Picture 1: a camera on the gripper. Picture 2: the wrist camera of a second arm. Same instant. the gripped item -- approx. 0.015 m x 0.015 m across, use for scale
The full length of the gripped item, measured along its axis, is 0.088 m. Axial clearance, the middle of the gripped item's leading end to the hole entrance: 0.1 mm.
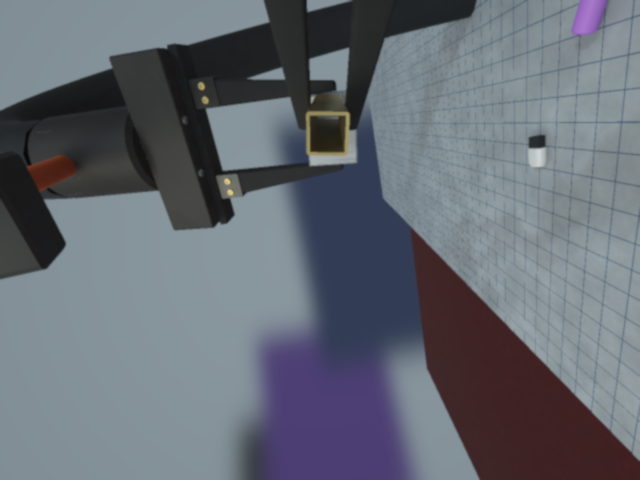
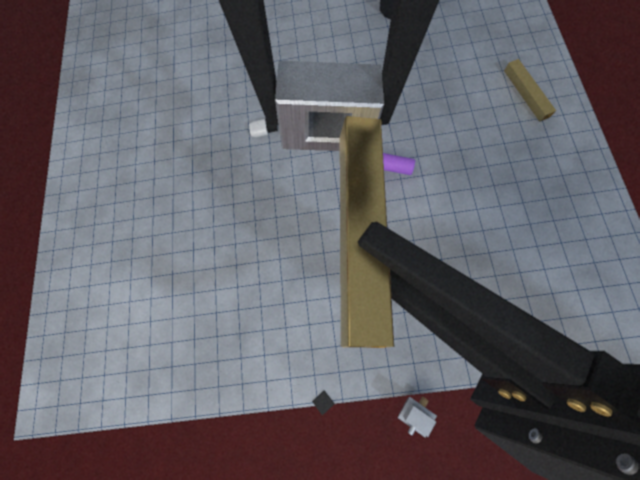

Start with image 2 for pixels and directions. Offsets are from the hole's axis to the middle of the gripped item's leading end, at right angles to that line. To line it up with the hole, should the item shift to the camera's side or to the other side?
the camera's side
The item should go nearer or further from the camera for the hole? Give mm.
Nearer, 1.6 mm.
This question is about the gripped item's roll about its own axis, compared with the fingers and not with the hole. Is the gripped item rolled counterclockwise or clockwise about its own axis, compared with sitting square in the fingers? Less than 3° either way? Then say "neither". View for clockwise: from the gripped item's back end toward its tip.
neither
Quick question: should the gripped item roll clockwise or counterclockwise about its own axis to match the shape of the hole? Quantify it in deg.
Counterclockwise, 5°
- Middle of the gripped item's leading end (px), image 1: [328, 107]
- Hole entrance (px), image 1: [329, 131]
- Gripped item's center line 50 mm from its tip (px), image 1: [327, 119]
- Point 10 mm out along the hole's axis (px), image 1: [329, 134]
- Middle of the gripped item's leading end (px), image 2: [359, 129]
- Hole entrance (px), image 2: [327, 128]
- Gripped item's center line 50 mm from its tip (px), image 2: [362, 240]
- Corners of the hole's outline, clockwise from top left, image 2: [308, 113], [348, 115], [344, 140], [308, 139]
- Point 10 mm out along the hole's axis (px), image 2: [327, 147]
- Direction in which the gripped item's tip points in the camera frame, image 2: [0.02, -0.94, 0.34]
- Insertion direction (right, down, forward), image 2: [0.02, -0.94, 0.34]
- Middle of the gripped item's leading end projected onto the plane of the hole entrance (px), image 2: [359, 129]
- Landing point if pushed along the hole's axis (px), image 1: [328, 107]
